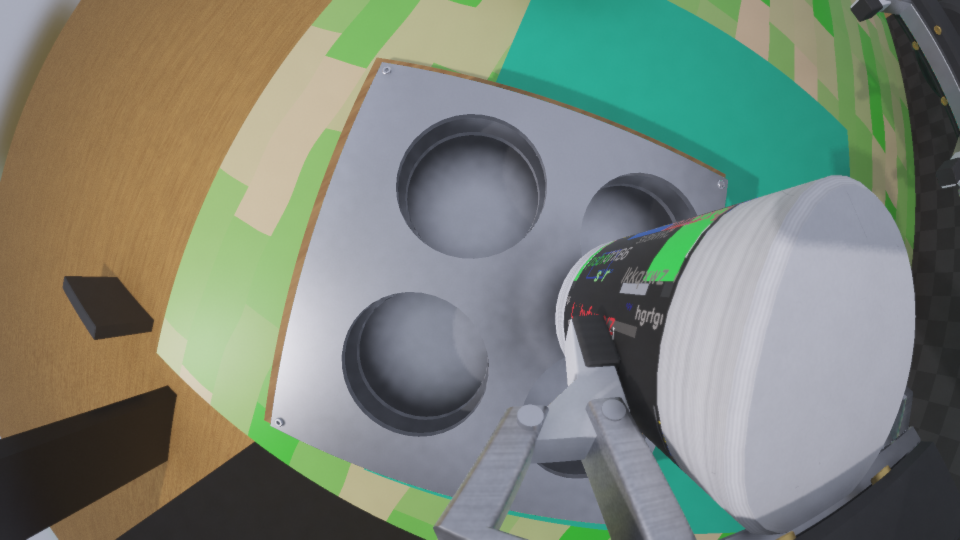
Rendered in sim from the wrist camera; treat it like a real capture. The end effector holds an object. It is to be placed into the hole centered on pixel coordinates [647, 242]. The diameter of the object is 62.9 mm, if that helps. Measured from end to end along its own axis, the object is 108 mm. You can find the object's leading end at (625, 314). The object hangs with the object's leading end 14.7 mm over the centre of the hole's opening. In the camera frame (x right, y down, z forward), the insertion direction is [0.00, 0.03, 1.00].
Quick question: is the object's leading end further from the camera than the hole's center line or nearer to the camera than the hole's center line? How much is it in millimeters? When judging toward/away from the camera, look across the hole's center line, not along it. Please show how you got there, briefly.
Leading end at (625, 314), hole at (647, 242)
Gap along the axis ≈ 14.7 mm
Pushed straight in, it lands at (613, 311)
Its miss has a component of 35.5 px nearer to the camera
Scale that way ≈ 1.9 px/mm
Offset = 35.5 / 1.9 = 18.7 mm
Answer: Nearer, 18.7 mm

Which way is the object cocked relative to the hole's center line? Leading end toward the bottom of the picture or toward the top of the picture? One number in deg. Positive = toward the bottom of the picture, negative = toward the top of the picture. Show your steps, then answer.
Leading end at (625, 314)
50 mm back along its center line: (690, 330)
If it were straight, that would be at (690, 330)
The difference has a component of 0.0 px toward the bottom of the picture
At about 3.39 px/mm, that's 0.0 / 3.39 = 0.0 mm
Its back end leans asin(0.0 / 50) = 0° that way
Answer: 0

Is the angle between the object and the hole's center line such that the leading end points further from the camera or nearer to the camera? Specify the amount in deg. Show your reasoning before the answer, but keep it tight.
If it were straight, the object would be seen about 24° from end-on
It's seen about 24° from end-on
Its back end leans 24 - 24 = 0°
Answer: 0°
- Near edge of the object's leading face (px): (559, 317)
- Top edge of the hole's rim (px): (642, 172)
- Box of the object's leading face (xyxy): [559, 245, 683, 381]
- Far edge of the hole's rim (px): (704, 243)
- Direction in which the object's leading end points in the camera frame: [0.00, 0.03, 1.00]
